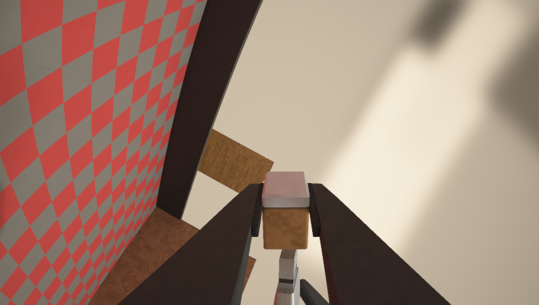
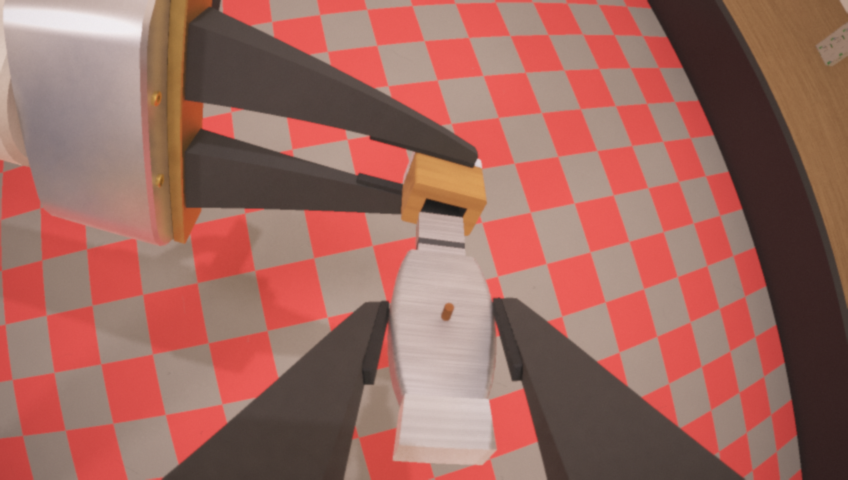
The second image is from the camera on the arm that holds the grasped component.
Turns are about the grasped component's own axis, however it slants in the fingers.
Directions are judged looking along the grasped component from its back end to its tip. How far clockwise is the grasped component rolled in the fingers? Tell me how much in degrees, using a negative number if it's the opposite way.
12
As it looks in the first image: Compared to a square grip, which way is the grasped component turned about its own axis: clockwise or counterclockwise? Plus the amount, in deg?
12° counterclockwise
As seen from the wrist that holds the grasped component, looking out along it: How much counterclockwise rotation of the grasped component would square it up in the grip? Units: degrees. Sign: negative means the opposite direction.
12
